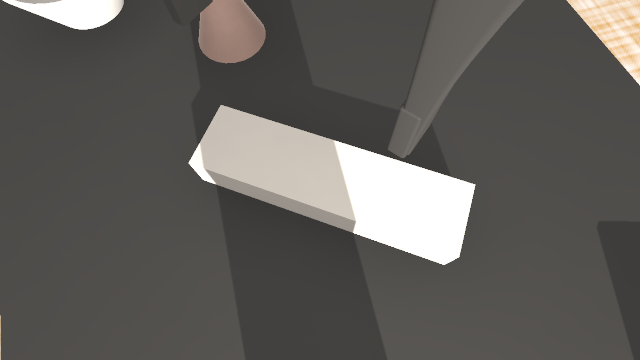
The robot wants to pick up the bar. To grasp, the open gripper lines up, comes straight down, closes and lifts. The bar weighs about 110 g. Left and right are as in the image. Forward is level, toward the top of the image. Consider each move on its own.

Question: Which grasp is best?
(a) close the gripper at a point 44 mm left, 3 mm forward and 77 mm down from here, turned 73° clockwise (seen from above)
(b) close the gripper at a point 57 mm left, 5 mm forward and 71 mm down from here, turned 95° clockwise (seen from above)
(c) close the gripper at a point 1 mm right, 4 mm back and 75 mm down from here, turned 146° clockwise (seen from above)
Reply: (a)

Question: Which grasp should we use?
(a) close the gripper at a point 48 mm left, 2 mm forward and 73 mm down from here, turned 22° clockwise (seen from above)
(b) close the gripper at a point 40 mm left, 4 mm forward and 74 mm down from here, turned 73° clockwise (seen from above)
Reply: (b)

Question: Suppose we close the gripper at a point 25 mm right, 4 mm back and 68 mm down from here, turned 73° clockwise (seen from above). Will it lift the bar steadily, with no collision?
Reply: Yes

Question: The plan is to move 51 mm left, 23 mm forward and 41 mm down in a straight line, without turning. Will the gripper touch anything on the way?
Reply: No

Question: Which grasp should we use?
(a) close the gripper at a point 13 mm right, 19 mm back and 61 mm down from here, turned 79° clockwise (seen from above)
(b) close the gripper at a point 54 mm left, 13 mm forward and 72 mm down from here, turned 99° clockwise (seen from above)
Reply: (a)

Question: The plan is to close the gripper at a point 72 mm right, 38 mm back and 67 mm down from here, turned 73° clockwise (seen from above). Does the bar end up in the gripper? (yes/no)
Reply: yes

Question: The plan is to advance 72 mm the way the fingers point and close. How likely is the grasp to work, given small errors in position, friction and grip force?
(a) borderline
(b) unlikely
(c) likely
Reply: b

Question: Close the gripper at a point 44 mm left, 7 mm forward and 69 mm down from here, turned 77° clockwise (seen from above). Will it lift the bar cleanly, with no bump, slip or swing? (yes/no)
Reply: yes
